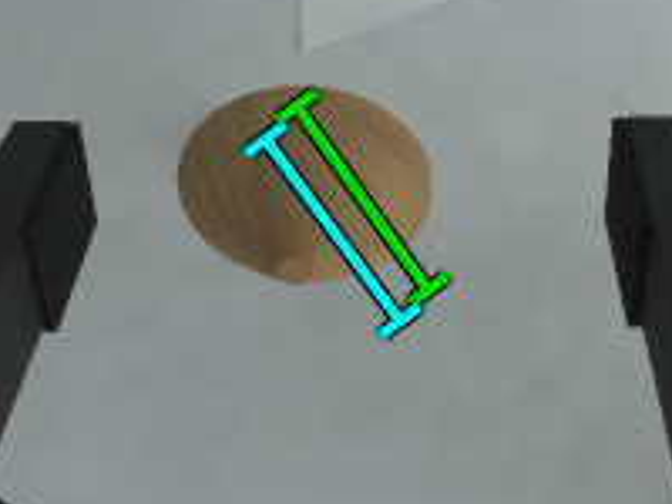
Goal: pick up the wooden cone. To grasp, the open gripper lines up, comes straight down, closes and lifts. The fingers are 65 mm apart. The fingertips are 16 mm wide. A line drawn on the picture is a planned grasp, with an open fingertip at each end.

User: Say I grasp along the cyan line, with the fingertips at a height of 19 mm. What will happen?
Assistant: It slips out of the fingers as they lift.
